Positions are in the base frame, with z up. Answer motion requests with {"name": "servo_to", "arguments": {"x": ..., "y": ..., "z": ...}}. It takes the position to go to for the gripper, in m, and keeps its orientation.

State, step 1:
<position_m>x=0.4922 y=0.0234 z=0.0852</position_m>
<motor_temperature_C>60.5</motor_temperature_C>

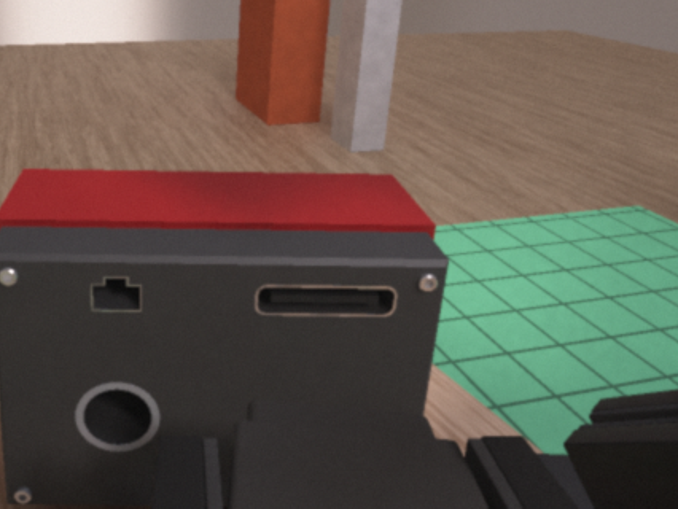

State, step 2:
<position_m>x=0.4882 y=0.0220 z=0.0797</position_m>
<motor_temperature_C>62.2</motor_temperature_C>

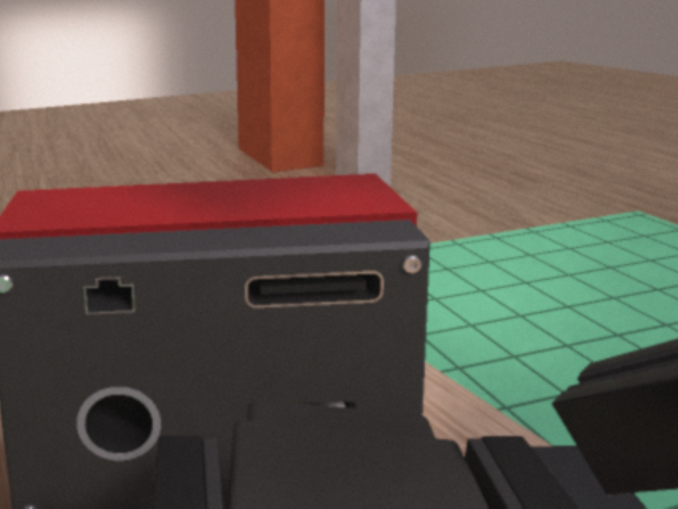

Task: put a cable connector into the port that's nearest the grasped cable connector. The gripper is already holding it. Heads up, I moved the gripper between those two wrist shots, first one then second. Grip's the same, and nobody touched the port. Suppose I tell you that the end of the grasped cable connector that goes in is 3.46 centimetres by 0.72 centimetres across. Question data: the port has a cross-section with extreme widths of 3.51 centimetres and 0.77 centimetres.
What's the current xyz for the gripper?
x=0.4882 y=0.0220 z=0.0797

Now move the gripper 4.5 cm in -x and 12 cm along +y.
{"name": "servo_to", "arguments": {"x": 0.4432, "y": 0.1420, "z": 0.0797}}

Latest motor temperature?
62.2 C
